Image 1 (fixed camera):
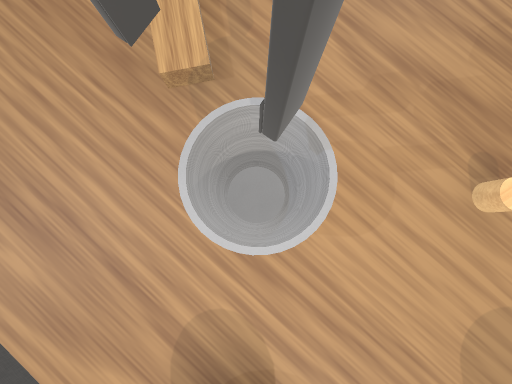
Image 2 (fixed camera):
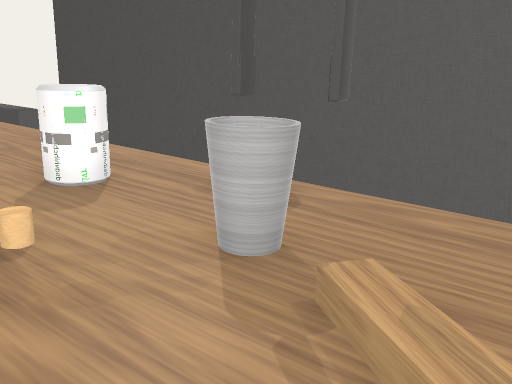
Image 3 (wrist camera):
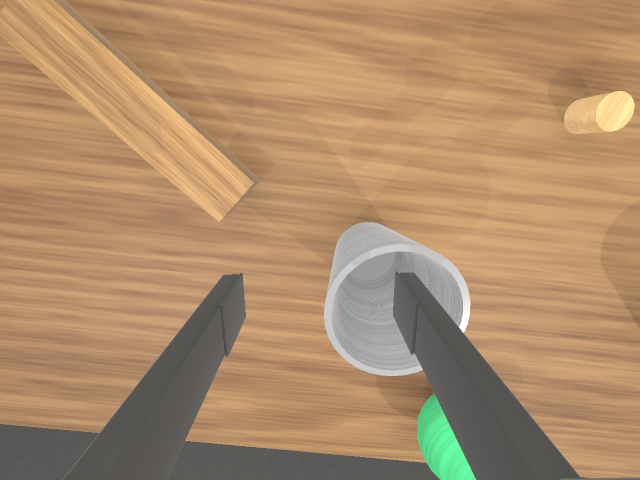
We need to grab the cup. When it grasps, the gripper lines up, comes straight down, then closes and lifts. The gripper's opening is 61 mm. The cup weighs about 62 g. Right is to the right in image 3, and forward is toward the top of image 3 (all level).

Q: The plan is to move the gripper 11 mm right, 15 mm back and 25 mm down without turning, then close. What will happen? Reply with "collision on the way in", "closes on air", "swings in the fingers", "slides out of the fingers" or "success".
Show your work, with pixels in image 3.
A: Open fingertips: [279, 301] and [401, 299]
Their height above the table: 92 mm
Way in: clear.
The fingers overlap it by 5 mm from their tips.
Width at the pads: 6 mm
Once gripped, the pads press on it about 5° from head-on.
Weight: about 62 g
Center of mass: [377, 275], 33 mm horizontally from the middle of where it's gripped
The pads can hold that.
Answer: success

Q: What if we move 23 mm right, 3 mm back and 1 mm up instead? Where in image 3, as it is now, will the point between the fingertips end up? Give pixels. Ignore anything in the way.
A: [376, 301]
